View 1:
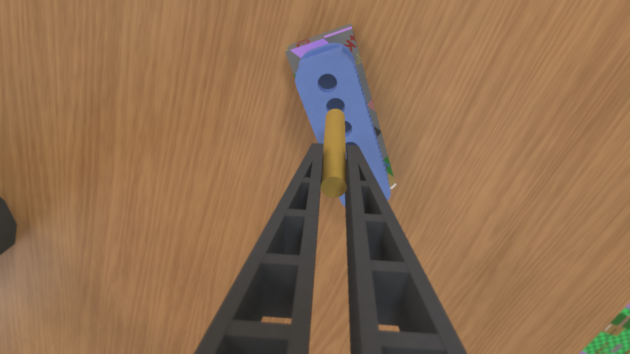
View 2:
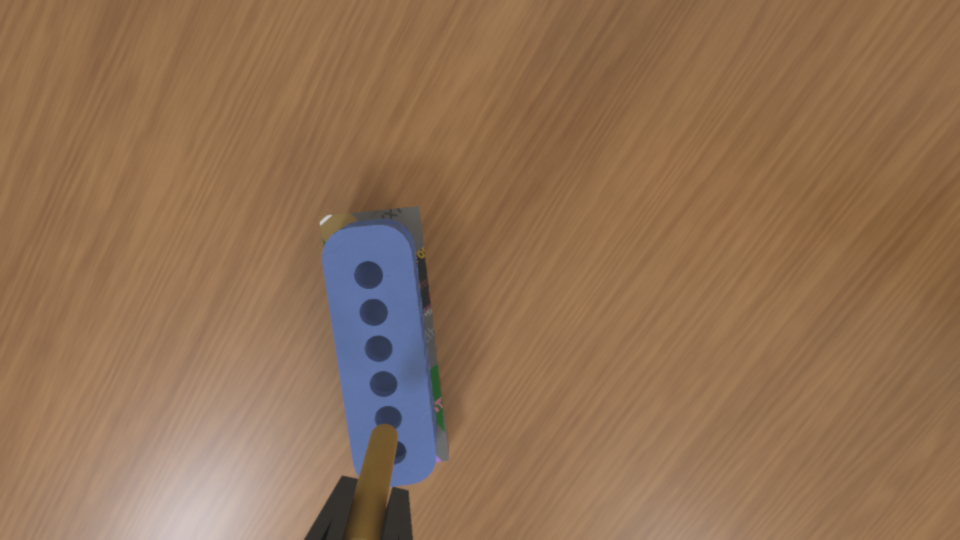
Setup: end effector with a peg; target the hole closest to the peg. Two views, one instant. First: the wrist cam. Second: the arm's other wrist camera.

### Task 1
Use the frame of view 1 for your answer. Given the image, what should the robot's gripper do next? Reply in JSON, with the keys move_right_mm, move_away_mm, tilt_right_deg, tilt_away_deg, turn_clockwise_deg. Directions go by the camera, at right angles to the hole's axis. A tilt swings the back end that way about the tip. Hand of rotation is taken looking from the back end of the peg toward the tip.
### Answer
{"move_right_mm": 0.0, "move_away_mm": 0.1, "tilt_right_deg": 0, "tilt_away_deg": 0, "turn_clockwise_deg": 0}
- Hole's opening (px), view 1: [335, 106]
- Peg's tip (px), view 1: [335, 117]
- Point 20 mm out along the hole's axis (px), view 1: [335, 125]
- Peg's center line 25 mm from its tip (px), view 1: [334, 144]
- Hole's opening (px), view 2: [388, 418]
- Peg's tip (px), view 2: [384, 436]
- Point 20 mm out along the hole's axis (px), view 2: [381, 448]
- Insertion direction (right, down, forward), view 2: [-0.06, -0.19, 0.98]
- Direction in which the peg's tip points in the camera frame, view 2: [-0.06, -0.19, 0.98]
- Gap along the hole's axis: 12.4 mm
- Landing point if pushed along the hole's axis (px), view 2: [388, 418]
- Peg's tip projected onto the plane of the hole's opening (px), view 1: [335, 106]
